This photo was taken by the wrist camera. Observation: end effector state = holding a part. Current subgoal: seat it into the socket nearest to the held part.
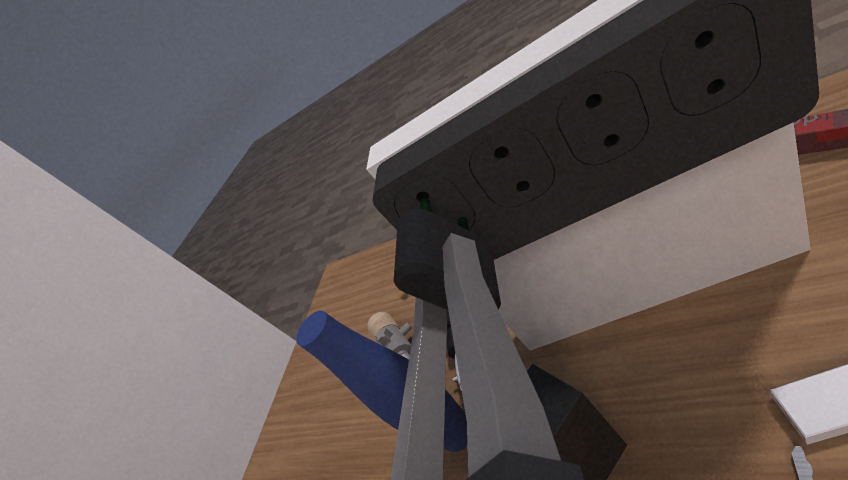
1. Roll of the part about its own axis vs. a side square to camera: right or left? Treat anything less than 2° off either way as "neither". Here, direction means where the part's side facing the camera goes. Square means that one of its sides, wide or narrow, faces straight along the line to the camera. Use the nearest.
right
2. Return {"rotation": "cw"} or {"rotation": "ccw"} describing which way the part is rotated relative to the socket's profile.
{"rotation": "ccw"}
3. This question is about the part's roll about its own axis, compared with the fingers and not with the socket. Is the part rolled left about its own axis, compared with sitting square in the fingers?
no
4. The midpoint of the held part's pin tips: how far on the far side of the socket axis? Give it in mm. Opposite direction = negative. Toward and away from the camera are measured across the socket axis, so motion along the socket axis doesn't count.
-2
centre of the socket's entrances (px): (435, 211)
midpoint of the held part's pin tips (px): (444, 211)
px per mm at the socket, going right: 2.3
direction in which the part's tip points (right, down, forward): [0.00, -0.66, 0.75]
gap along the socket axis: 3 mm
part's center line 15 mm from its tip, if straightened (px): (445, 234)
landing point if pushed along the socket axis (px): (443, 207)
